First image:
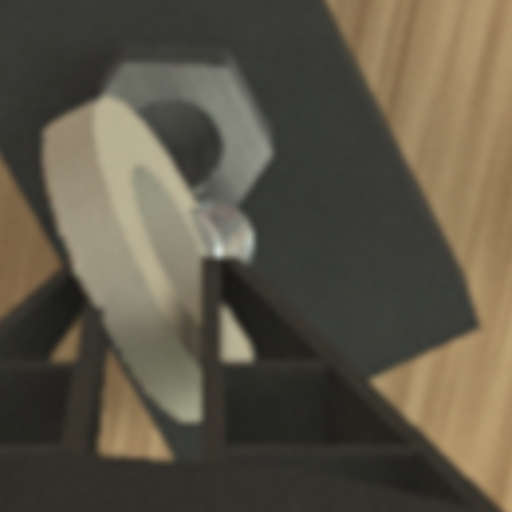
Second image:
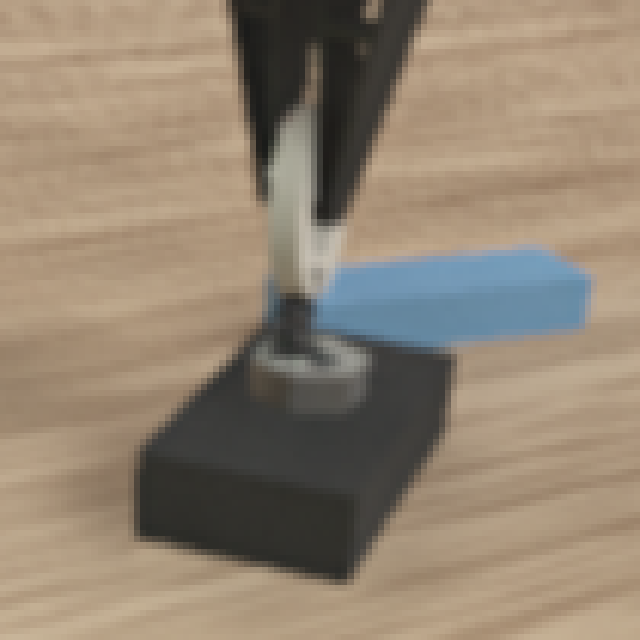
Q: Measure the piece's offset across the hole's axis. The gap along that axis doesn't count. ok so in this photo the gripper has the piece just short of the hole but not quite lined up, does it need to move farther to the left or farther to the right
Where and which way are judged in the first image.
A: farther to the left
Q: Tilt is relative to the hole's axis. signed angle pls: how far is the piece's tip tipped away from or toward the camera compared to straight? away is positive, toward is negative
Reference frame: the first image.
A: +17°
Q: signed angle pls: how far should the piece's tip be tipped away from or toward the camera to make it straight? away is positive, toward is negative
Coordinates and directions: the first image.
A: -17°
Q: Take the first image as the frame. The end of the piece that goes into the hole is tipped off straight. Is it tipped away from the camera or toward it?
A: away
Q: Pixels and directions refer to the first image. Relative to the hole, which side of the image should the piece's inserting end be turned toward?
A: Left
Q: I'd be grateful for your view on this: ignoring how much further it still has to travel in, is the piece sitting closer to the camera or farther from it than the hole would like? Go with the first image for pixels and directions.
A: farther
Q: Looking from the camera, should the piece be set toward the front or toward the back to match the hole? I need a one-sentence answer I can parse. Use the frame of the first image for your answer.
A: It should be set toward the front.
